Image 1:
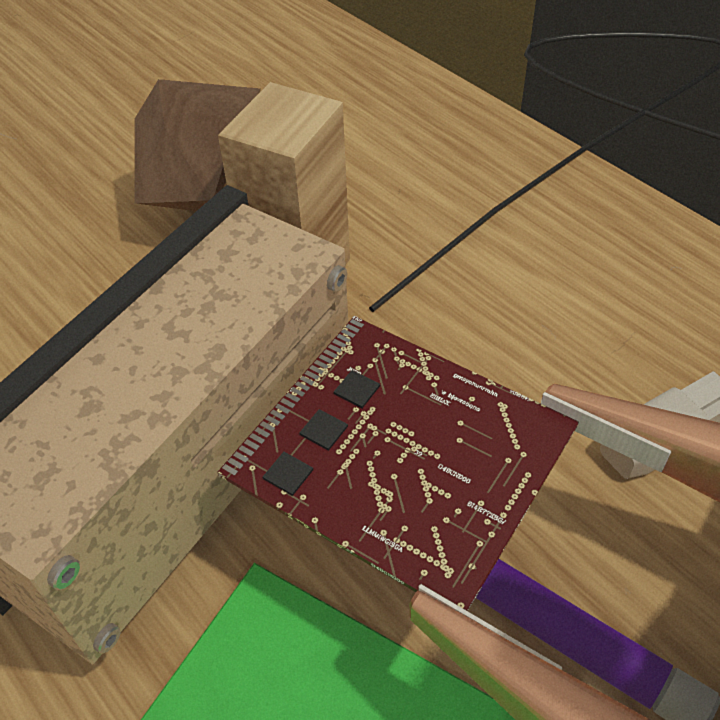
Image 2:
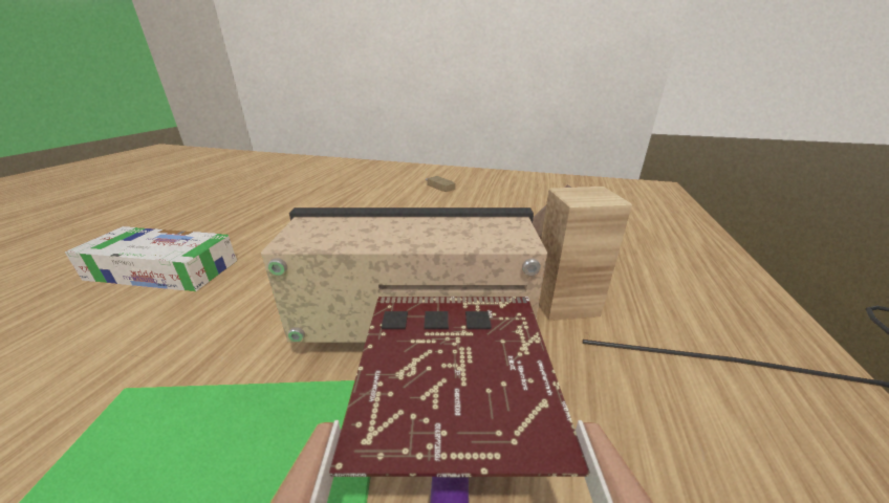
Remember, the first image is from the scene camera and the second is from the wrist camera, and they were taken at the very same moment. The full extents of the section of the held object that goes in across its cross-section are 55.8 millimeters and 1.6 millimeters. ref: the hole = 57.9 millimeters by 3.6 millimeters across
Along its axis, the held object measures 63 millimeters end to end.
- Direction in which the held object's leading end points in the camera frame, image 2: [0.00, -0.49, 0.87]
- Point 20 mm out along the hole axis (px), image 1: [336, 415]
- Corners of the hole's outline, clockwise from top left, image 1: [335, 301], [335, 311], [193, 468], [190, 460]
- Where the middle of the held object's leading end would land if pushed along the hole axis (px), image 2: [452, 287]
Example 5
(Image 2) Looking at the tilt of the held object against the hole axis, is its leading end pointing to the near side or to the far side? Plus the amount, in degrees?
0 deg
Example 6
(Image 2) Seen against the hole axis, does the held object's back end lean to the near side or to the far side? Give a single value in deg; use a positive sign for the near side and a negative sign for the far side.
0
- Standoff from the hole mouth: 7 mm
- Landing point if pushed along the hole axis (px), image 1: [268, 378]
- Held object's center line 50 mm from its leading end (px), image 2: [457, 420]
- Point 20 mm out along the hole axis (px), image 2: [453, 322]
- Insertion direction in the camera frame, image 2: [0.00, -0.49, 0.87]
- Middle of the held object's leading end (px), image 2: [453, 297]
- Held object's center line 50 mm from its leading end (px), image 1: [472, 485]
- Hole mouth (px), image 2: [452, 288]
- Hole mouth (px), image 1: [268, 379]
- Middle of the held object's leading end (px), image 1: [290, 390]
